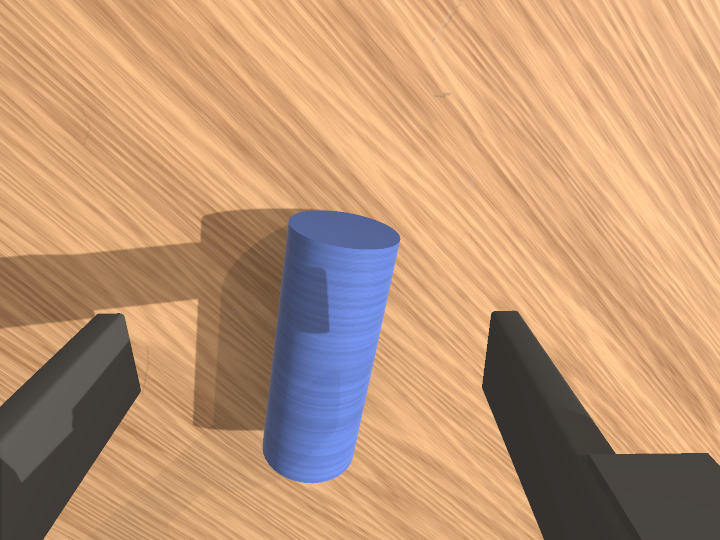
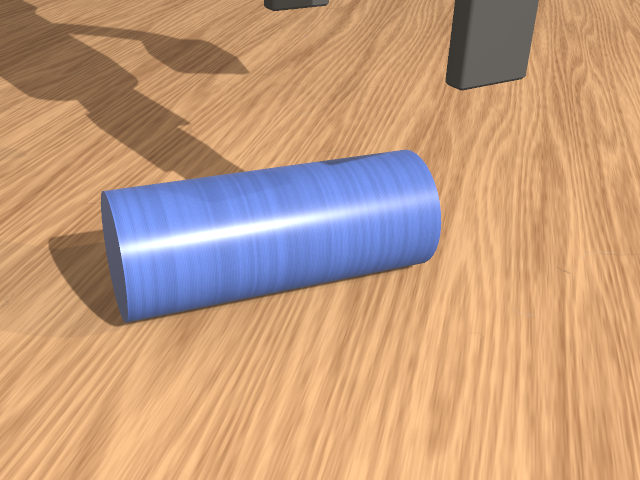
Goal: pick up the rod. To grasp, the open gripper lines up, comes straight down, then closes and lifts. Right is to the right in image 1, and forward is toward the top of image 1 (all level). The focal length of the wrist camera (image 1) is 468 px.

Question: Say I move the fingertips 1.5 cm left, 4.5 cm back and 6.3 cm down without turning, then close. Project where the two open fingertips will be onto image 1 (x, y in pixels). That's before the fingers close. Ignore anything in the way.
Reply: [186, 361] and [394, 359]

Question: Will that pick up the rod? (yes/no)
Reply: yes
